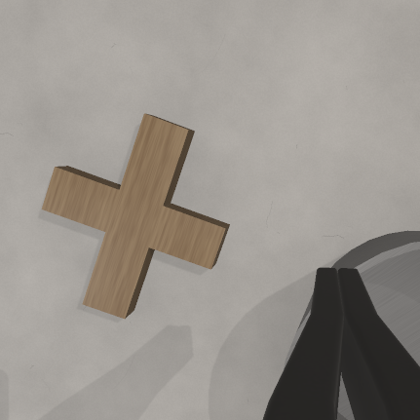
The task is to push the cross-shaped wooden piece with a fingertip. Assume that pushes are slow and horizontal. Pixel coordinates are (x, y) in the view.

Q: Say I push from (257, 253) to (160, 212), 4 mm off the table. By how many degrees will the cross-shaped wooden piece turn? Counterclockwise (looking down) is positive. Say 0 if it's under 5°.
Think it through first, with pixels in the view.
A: In the view, it goes mostly left.
The center of mass is at (138, 217).
The push's line passes above the center of mass.
Pushing left, above the center of mass, turns it counterclockwise.
Answer: 16
